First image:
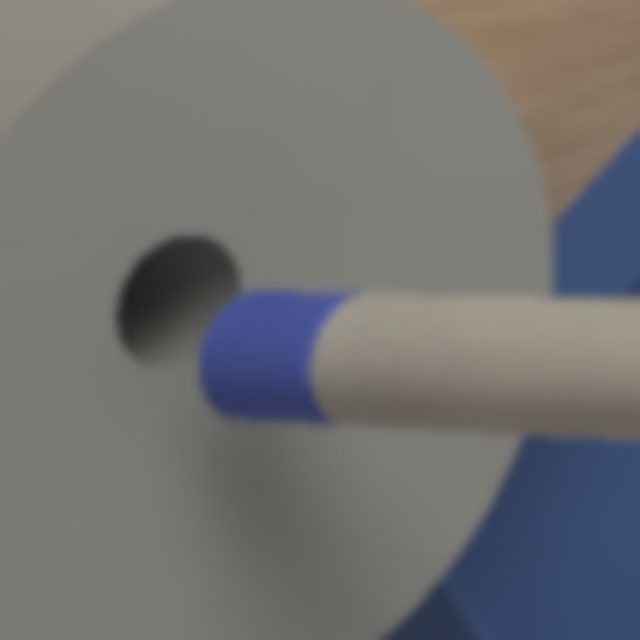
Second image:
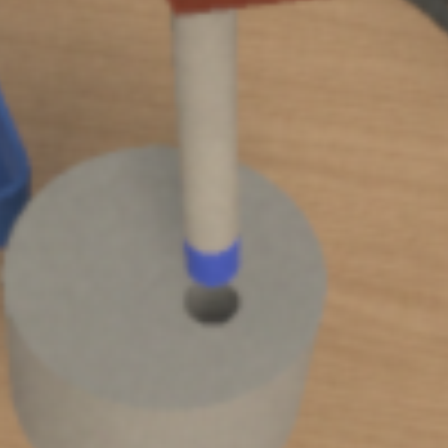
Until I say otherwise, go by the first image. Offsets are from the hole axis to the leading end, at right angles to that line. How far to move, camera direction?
3 mm toward the camera.
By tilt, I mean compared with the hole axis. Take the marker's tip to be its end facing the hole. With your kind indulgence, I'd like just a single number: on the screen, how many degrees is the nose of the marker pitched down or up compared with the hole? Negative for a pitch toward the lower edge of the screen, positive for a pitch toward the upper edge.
-3°
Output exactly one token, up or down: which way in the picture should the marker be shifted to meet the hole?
up
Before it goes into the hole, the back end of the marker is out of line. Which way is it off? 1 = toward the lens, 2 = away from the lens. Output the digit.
2
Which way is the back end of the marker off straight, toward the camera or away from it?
Away from the camera, by 5°.
